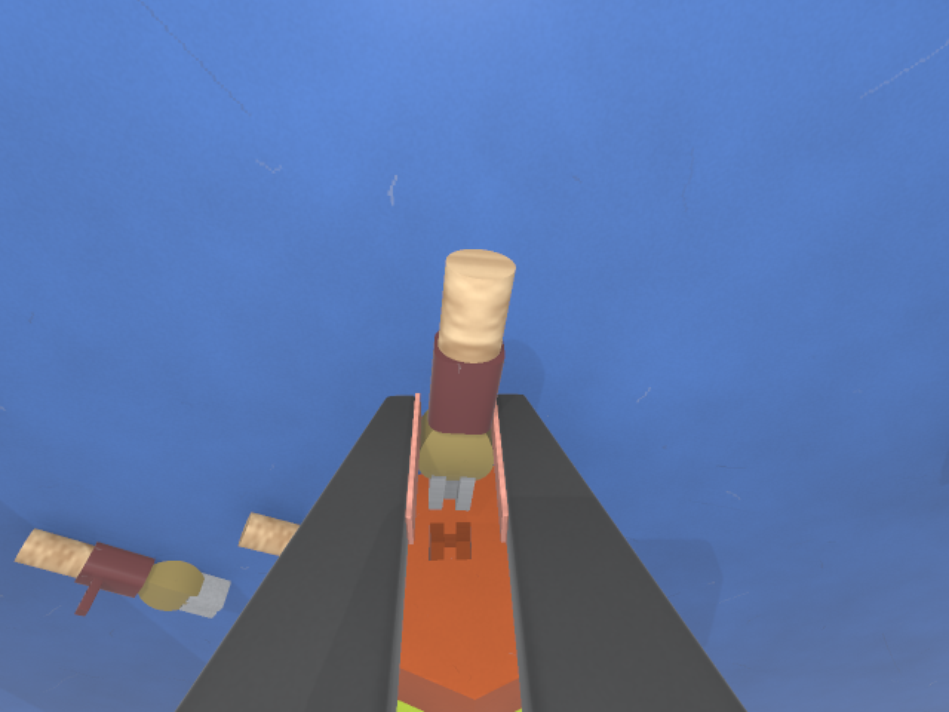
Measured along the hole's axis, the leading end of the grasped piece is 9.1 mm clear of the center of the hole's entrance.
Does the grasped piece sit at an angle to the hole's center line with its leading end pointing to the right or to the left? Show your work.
Leading end at (448, 493)
50 mm back along its center line: (473, 319)
If it were straight, that would be at (444, 317)
The difference has a component of 29.0 px to the right
At about 5.72 px/mm, that's 29.0 / 5.72 = 5.1 mm
Its rear end leans asin(5.1 / 50) = 6° that way, so its leading end points to the left
Answer: Left
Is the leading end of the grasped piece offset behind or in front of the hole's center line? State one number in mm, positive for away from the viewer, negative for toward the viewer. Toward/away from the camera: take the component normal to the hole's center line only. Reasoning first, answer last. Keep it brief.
Leading end at (448, 493), hole at (450, 540)
Gap along the axis ≈ 9.1 mm
Pushed straight in, it lands at (449, 516)
Its miss has a component of 24.2 px away from the viewer
Scale that way ≈ 3.68 px/mm
Offset = 24.2 / 3.68 = 6.6 mm
Answer: 6.6
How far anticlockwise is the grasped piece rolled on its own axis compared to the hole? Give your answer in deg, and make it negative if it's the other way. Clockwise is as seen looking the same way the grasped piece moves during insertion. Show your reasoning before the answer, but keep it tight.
Across its leading end, its midline runs from (429, 492) to (467, 494)
Matched to the hole, that would run from (429, 492) to (467, 494)
So it's rolled about 0°
Answer: 0
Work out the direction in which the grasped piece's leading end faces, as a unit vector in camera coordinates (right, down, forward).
[-0.11, 0.77, 0.63]
